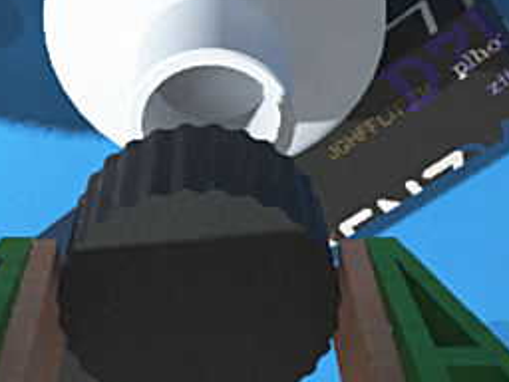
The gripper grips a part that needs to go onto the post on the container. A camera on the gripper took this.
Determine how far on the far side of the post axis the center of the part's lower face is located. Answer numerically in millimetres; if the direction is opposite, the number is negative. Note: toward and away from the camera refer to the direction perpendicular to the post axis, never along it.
+2
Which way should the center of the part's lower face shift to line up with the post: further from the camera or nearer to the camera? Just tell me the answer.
nearer
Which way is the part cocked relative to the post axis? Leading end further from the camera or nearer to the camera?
further
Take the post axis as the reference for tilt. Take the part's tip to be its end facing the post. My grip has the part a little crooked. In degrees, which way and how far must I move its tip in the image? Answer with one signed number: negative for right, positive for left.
-2°
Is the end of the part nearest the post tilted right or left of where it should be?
left
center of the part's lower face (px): [199, 235]
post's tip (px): [210, 126]
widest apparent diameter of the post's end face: 163 px
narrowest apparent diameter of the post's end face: 137 px
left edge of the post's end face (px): [129, 122]
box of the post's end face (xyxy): [129, 53, 292, 191]
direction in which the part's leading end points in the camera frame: [0.00, -0.45, 0.89]
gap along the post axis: 18 mm
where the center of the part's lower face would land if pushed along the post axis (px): [203, 141]
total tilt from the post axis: 7°
